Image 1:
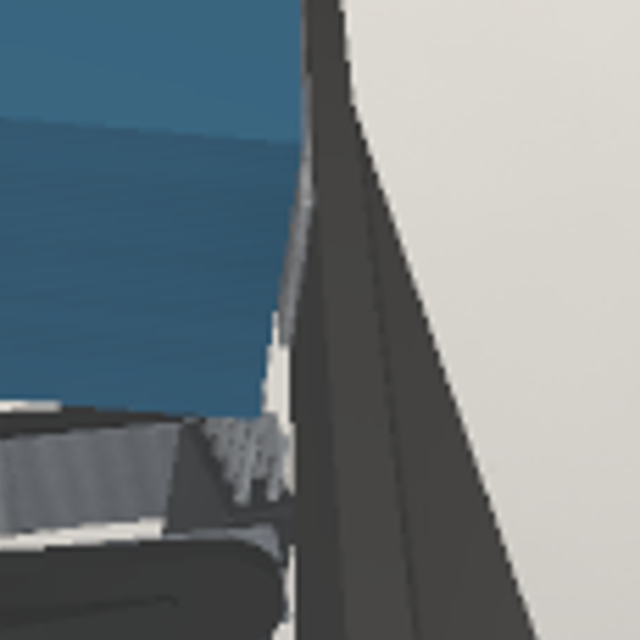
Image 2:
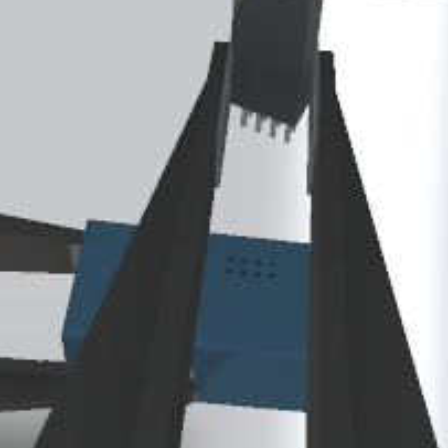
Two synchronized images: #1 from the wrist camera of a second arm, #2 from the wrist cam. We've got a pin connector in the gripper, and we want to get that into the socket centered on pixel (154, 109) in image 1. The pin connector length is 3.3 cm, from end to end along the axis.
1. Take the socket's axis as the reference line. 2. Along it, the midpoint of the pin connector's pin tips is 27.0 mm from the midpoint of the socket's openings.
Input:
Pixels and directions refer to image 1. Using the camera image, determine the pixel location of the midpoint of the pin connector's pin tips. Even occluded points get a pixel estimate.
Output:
[251, 406]
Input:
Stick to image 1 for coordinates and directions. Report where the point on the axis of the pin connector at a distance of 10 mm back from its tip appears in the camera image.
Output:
[233, 500]
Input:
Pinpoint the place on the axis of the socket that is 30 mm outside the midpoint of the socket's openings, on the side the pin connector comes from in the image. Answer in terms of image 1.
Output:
[120, 423]
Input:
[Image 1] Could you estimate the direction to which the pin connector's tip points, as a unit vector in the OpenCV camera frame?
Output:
[0.13, -0.76, -0.64]
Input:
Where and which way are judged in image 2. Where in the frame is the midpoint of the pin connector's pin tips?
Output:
[268, 127]
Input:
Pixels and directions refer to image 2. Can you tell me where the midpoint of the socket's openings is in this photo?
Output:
[251, 267]
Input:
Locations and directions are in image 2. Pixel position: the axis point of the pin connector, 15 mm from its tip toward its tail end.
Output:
[273, 64]
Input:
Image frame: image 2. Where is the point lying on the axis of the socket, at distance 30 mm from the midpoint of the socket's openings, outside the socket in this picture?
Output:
[265, 162]
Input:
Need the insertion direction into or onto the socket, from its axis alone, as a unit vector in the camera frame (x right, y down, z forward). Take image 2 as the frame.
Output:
[-0.14, 0.59, 0.80]
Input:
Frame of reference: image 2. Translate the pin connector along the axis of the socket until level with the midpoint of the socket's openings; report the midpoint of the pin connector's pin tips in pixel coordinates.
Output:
[255, 223]
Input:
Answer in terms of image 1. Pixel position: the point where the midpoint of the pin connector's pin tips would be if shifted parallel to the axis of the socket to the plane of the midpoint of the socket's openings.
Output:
[295, 122]
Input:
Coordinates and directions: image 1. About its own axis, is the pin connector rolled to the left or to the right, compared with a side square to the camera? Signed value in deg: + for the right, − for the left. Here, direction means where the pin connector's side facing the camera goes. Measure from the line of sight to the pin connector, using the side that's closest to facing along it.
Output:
26
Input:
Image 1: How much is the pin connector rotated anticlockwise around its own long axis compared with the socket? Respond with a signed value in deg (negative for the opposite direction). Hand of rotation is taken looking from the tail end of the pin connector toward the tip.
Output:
-19
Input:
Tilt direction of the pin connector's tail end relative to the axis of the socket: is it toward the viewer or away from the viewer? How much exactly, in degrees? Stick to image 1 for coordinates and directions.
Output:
toward, 2 deg
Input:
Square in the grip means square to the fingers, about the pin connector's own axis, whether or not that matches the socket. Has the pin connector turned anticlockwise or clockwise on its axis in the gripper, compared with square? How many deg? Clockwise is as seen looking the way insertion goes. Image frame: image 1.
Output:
clockwise, 20 deg
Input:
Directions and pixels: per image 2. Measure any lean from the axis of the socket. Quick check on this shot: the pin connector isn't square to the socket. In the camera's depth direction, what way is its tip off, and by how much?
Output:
Away from the camera, 2°
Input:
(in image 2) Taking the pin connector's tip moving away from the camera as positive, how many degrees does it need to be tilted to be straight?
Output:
-2°
